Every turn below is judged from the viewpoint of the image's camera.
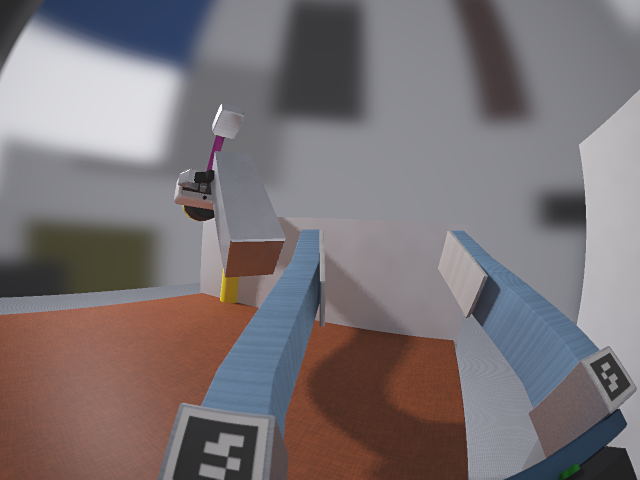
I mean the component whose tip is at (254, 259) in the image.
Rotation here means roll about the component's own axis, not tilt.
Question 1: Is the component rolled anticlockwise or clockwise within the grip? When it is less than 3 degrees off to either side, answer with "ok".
anticlockwise
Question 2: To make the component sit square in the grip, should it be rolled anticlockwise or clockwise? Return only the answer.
clockwise
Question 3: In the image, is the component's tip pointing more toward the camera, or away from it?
toward
